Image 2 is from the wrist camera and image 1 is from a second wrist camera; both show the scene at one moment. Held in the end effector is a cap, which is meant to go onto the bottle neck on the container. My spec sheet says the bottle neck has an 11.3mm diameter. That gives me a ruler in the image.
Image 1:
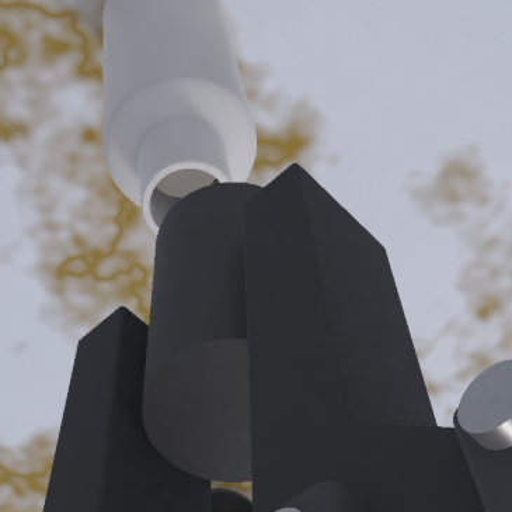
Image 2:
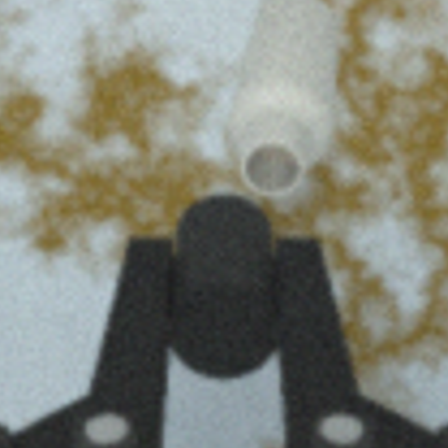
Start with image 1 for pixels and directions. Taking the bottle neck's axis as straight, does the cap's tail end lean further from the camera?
Yes
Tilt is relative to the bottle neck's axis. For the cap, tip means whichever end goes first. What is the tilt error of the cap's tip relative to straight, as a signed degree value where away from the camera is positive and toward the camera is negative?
-4°
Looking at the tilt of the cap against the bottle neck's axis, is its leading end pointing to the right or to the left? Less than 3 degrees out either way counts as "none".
Right
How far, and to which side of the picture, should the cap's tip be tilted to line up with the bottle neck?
5° to the left
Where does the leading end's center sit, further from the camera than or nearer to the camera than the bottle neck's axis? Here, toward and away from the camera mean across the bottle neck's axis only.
Nearer
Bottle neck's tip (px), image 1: (188, 204)
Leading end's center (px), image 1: (232, 248)
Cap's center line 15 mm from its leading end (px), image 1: (233, 335)
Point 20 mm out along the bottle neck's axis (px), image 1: (200, 287)
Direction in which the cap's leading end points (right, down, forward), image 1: [0.02, -0.58, 0.81]
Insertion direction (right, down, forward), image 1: [-0.06, -0.51, 0.86]
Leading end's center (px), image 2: (224, 236)
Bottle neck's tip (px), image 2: (272, 168)
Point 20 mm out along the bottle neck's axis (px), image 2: (262, 224)
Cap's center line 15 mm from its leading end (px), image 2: (224, 288)
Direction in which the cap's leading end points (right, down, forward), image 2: [0.00, -0.38, 0.92]
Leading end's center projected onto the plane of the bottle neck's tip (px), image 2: (238, 175)
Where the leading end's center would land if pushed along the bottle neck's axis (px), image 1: (215, 162)
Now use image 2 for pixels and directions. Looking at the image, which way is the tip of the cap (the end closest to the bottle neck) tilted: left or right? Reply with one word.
left
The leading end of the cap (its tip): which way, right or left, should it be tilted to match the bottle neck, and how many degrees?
Right, 7°
